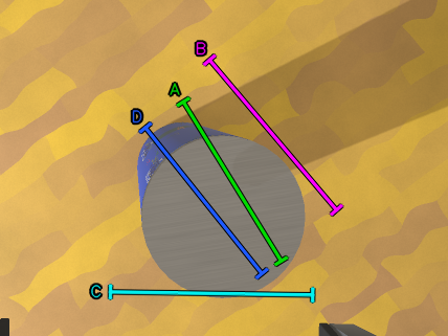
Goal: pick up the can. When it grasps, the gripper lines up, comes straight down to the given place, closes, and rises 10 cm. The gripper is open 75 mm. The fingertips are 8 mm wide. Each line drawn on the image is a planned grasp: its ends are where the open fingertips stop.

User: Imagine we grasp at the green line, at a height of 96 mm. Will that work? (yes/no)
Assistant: yes
